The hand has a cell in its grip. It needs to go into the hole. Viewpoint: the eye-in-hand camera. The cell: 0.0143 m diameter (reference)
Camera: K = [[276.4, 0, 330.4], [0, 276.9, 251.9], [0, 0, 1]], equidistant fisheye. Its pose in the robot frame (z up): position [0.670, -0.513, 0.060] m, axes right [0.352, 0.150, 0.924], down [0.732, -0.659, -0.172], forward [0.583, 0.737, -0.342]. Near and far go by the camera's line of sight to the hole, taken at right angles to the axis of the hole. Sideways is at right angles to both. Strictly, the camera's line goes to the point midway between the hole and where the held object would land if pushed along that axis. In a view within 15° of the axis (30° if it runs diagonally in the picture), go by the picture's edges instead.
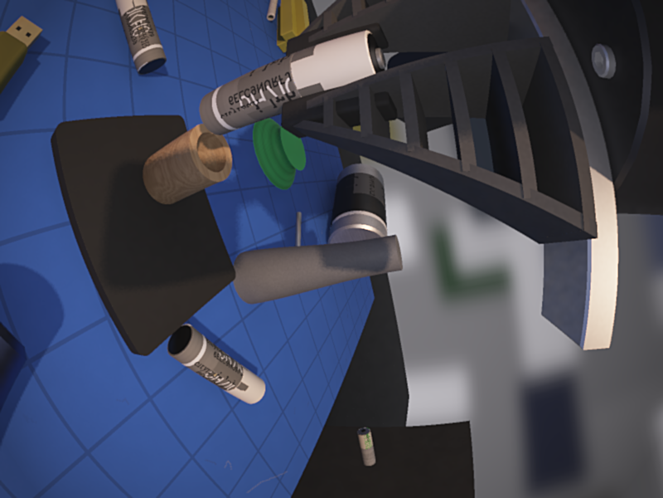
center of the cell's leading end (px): [216, 113]
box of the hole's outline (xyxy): [196, 132, 226, 172]
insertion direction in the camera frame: [-0.92, 0.17, 0.34]
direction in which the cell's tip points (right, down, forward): [-0.90, 0.01, 0.43]
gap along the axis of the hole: 10.1 mm
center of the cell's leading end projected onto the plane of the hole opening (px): [194, 127]

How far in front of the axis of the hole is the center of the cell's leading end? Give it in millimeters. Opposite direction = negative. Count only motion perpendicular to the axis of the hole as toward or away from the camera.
2.7

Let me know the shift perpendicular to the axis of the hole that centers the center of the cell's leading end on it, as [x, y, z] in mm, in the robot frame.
[10.8, 2.1, 0.0]

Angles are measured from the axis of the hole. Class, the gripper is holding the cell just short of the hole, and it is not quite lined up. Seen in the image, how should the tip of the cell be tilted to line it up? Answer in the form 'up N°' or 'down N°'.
down 4°

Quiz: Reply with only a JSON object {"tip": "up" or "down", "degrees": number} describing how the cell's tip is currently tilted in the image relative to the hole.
{"tip": "up", "degrees": 4}

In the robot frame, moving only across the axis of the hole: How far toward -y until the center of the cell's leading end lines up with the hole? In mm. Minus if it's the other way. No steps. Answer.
-2.1

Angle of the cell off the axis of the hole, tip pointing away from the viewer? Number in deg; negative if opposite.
10

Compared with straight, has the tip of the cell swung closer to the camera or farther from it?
farther

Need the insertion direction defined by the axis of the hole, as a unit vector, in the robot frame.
[0.00, 0.00, -1.00]

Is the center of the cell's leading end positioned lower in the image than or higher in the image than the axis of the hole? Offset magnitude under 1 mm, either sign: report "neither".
higher

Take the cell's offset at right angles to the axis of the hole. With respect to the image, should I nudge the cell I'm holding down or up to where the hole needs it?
down
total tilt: 11°
